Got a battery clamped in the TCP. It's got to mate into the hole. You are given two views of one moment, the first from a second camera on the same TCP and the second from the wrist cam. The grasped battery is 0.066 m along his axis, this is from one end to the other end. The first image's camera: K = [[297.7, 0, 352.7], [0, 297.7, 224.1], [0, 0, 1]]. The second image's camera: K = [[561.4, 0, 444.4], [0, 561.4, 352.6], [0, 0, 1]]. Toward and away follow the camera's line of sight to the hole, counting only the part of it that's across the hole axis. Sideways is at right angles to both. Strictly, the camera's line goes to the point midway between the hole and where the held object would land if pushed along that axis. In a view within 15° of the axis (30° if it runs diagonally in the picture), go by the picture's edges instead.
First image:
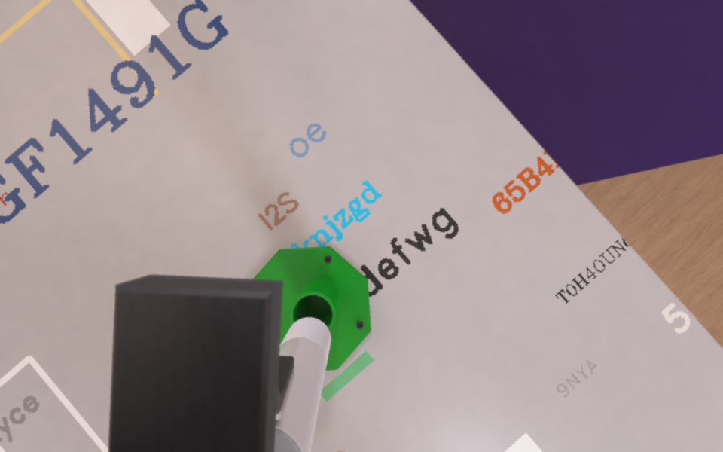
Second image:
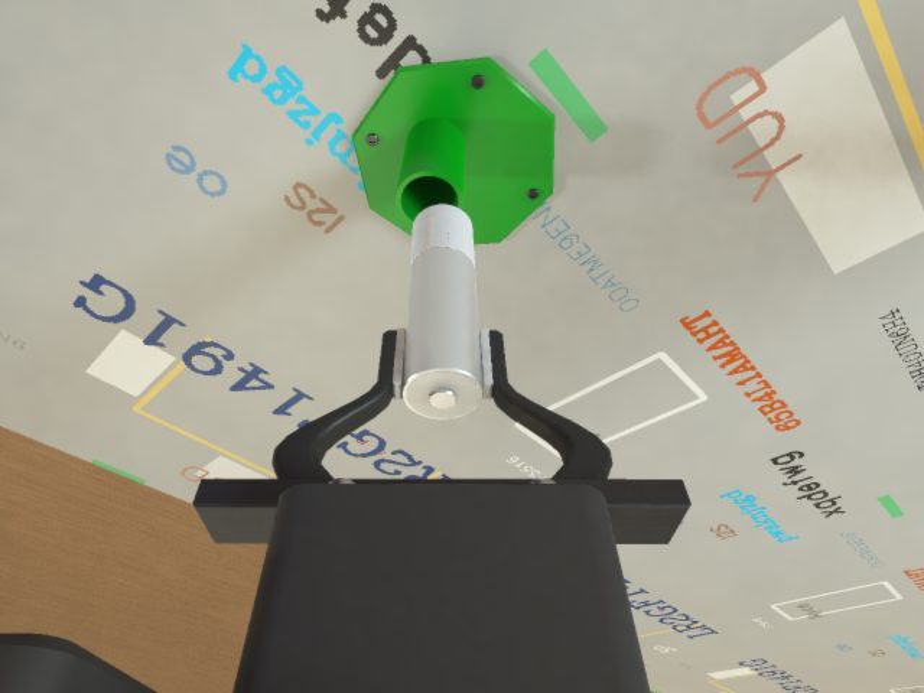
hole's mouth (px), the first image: x=312, y=315
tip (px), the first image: x=309, y=338
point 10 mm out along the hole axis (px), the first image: x=309, y=321
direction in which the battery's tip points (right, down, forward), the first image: [0.00, -0.02, 1.00]
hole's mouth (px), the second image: x=429, y=202
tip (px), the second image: x=442, y=230
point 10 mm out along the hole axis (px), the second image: x=427, y=219
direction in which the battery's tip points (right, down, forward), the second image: [0.00, -0.72, 0.69]
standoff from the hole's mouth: 17.4 mm
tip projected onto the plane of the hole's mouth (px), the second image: x=444, y=199
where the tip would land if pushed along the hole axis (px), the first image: x=314, y=325
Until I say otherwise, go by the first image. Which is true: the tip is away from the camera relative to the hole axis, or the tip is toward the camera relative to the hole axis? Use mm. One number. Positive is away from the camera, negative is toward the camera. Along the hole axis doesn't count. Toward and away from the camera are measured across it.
4.1
